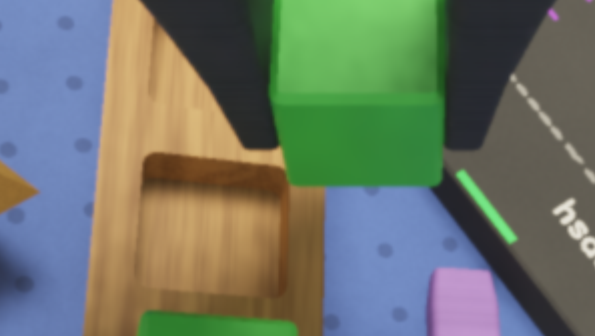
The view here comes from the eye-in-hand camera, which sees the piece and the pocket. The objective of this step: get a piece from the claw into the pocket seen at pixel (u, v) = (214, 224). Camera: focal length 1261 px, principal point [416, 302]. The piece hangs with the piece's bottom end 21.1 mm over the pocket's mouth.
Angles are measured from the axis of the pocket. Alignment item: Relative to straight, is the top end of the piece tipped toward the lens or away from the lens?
The top end is tipped 5.2° toward the lens.
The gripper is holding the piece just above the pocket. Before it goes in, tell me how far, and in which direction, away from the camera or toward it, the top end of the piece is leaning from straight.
5.2 degrees, toward the camera
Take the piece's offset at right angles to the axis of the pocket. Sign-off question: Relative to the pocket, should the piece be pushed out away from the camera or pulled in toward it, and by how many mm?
In toward the camera, 10.1 mm
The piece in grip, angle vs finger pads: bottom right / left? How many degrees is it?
0.0°
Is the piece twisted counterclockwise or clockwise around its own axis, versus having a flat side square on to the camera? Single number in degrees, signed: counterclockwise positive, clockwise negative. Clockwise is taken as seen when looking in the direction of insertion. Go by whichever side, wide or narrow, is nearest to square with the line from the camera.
-4.6
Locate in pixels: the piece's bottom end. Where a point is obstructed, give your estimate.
[365, 122]
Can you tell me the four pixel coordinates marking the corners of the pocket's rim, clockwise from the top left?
[143, 150], [290, 166], [286, 299], [133, 286]
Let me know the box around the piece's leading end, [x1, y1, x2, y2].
[294, 63, 434, 183]
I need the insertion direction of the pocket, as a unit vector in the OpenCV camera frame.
[-0.27, 0.37, 0.89]
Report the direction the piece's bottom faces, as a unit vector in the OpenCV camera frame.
[0.00, 0.37, 0.93]
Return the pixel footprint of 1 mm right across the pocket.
7.6
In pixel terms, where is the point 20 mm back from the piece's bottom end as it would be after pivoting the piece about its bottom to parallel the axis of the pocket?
[407, 31]
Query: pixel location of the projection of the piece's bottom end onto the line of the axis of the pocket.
[236, 148]
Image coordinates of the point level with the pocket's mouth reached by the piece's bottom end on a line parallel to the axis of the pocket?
[330, 198]
